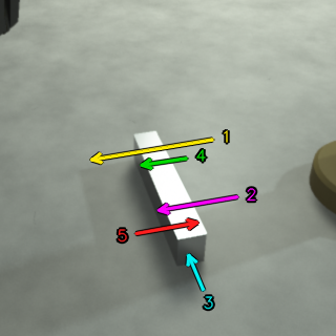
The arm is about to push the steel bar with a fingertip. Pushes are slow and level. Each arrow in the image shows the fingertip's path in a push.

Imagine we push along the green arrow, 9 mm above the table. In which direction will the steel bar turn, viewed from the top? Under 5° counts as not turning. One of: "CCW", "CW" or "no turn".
CCW
